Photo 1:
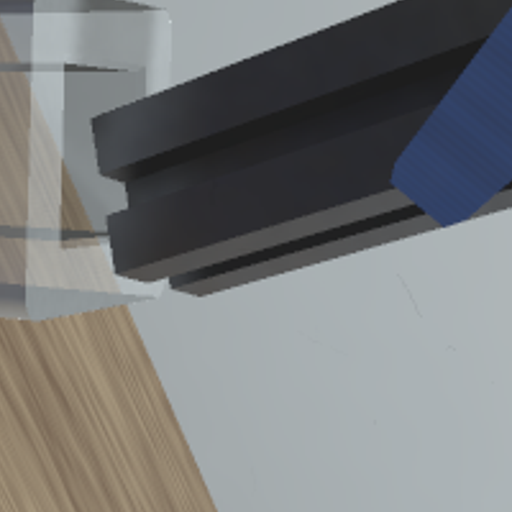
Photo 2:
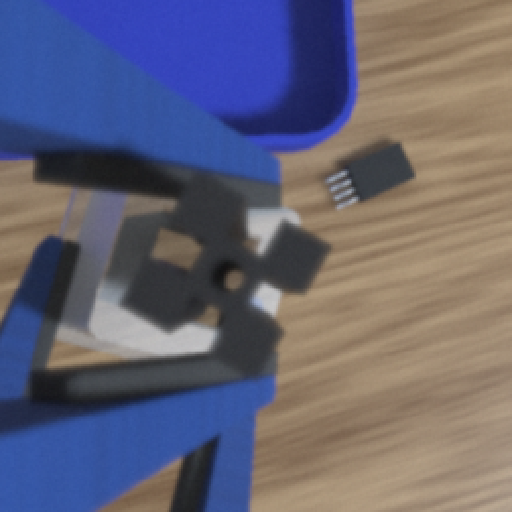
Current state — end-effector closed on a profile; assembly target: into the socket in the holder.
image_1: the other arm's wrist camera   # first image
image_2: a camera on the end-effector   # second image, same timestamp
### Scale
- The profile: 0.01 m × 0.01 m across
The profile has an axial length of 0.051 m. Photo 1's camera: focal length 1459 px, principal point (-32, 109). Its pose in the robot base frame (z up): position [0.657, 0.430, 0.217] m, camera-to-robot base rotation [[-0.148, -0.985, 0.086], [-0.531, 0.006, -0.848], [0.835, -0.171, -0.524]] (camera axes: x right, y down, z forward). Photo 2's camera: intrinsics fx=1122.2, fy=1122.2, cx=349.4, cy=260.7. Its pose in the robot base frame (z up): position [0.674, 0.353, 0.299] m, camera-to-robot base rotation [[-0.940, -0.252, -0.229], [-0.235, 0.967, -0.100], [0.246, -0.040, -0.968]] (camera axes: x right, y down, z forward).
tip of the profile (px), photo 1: (146, 209)

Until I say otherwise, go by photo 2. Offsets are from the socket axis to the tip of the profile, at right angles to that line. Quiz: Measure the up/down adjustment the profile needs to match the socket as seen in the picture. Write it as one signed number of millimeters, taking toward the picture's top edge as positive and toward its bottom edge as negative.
+0.9 mm

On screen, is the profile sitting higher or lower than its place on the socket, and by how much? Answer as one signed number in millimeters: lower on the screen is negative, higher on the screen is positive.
-0.9 mm
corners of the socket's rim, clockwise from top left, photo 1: (68, 62), (143, 72), (138, 234), (63, 241)

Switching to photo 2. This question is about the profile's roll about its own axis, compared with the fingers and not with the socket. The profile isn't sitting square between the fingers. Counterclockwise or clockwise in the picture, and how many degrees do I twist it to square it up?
Counterclockwise, 28°

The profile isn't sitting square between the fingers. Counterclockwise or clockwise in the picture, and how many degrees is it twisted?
Clockwise, 28°
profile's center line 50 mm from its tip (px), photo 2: (226, 275)
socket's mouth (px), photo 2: (199, 271)
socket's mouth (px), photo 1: (105, 152)

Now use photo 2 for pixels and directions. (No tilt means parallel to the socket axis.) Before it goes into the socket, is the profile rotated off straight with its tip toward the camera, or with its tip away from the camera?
It's rotated with its tip away from the camera.

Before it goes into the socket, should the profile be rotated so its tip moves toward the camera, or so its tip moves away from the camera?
It should be rotated so its tip moves toward the camera.

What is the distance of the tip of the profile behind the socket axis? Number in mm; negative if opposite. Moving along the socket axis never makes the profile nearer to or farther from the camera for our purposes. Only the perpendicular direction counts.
3.4

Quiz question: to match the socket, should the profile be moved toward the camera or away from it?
Toward it
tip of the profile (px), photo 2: (236, 281)
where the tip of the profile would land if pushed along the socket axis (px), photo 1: (103, 207)
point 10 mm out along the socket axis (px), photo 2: (227, 272)
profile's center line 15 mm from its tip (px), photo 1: (366, 136)
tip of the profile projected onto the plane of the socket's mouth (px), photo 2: (227, 280)
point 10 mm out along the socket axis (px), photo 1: (254, 157)
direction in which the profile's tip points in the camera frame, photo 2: [-0.09, 0.02, 1.00]
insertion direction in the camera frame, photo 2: [-0.42, 0.00, 0.91]
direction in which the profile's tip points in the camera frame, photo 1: [-0.77, 0.32, 0.55]

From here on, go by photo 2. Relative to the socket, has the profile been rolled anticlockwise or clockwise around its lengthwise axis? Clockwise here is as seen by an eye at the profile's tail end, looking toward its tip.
clockwise

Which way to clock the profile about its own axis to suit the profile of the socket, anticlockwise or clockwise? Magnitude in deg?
anticlockwise, 13 degrees
